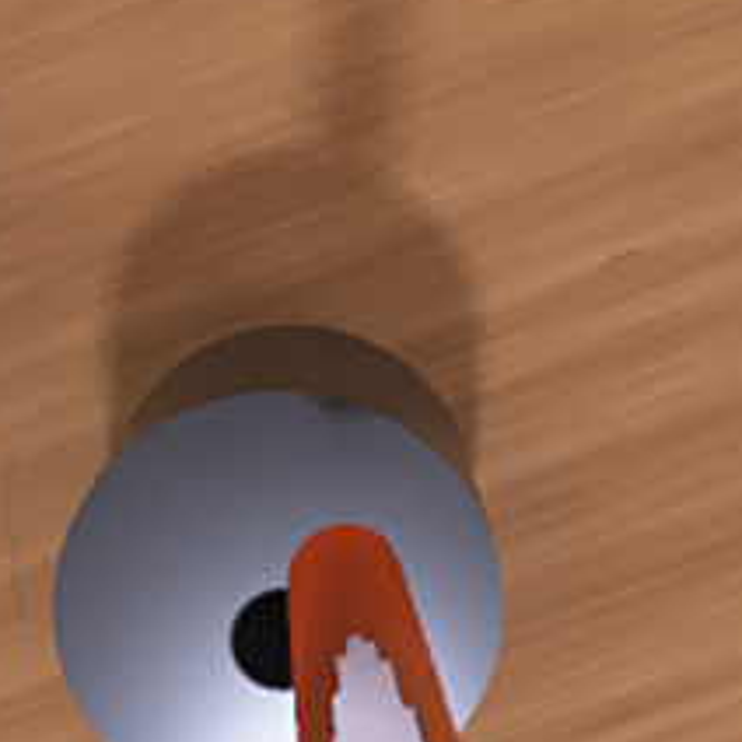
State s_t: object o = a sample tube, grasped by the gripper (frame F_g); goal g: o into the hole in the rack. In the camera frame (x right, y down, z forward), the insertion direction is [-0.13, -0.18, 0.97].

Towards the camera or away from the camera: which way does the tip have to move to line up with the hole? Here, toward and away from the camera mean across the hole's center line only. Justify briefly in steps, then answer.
Tip at (344, 577), hole at (284, 640)
Gap along the axis ≈ 35.8 mm
Pushed straight in, it lands at (344, 498)
Its miss has a component of 144.4 px towards the camera
Scale that way ≈ 7.77 px/mm
Offset = 144.4 / 7.77 = 18.6 mm
Answer: away
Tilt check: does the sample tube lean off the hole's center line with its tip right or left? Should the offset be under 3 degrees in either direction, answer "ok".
ok
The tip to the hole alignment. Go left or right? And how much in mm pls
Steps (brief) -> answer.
Tip at (344, 577), hole at (284, 640)
Gap along the axis ≈ 35.8 mm
Pushed straight in, it lands at (344, 498)
Its miss has a component of 51.4 px right
Scale that way ≈ 8.12 px/mm
Offset = 51.4 / 8.12 = 6.3 mm
Answer: 6.3 mm left
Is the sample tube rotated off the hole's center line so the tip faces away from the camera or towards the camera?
away
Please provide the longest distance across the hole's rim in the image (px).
104
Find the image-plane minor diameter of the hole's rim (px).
97
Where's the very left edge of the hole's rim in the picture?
(232, 638)
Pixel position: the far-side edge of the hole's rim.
(281, 688)
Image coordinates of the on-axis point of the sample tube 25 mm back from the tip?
(356, 636)
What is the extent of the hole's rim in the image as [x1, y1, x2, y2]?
[232, 590, 336, 689]
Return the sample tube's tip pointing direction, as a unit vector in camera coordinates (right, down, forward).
[-0.18, -0.12, 0.98]
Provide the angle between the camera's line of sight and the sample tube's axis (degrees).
13
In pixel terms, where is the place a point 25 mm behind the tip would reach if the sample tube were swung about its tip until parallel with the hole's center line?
(344, 652)
